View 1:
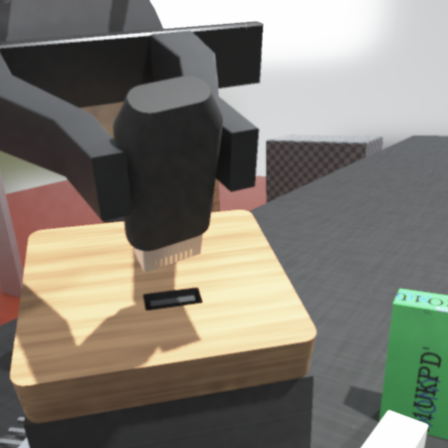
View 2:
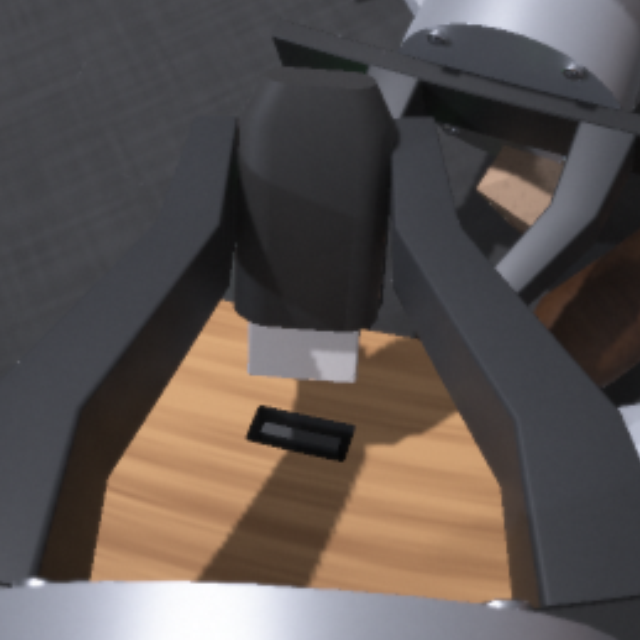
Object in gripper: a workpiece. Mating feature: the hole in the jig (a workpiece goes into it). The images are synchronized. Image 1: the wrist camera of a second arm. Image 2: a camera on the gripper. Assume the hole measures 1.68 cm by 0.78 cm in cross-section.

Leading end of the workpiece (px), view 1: (168, 253)
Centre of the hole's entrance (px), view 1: (172, 298)
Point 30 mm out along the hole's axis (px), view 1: (167, 207)
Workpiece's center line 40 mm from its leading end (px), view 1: (169, 131)
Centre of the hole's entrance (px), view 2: (300, 433)
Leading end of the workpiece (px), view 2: (302, 367)
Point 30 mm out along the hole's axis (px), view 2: (289, 327)
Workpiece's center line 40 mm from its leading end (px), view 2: (316, 133)
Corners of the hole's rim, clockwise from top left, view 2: (258, 404), (356, 425), (344, 462), (244, 439)
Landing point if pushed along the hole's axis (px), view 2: (308, 425)
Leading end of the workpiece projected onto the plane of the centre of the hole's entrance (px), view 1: (171, 303)
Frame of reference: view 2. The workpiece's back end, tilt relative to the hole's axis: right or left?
Right
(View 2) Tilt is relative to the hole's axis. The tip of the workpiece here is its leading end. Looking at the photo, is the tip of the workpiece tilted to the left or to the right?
To the left.
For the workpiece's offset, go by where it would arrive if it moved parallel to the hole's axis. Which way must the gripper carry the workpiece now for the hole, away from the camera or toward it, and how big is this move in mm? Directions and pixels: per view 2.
Toward the camera, 2 mm.
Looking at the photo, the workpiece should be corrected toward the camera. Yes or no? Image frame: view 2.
Yes
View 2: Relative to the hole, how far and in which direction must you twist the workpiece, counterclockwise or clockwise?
Twist it 14° clockwise.
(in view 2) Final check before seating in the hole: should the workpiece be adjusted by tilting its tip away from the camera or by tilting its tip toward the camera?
It should be adjusted by tilting its tip 19° away from the camera.
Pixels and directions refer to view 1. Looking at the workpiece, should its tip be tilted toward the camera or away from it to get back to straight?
toward
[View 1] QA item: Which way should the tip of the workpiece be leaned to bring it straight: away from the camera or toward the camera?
The tip should be leaned 20° toward the camera.
